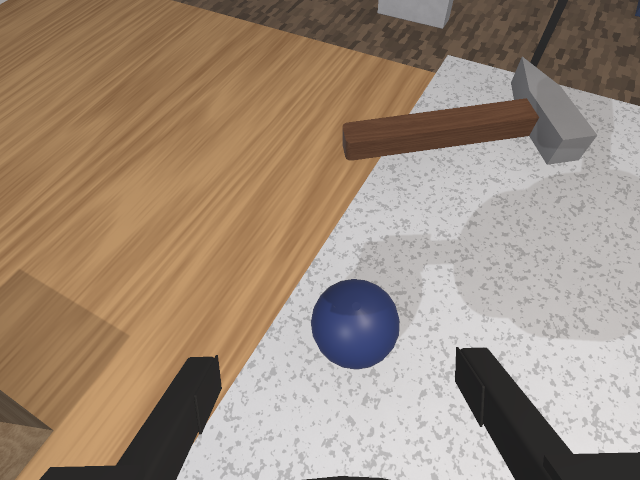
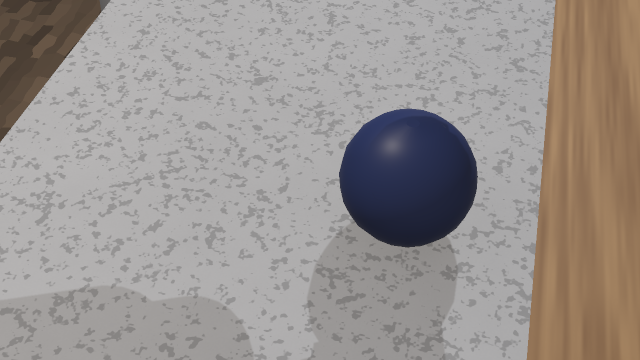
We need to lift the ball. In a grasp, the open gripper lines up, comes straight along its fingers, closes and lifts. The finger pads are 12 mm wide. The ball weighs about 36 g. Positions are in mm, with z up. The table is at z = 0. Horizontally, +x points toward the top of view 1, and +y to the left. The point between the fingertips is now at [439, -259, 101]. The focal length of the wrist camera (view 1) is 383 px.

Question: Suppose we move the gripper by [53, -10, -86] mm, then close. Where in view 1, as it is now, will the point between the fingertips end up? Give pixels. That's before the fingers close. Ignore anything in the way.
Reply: [353, 310]

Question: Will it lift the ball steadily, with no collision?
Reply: Yes.
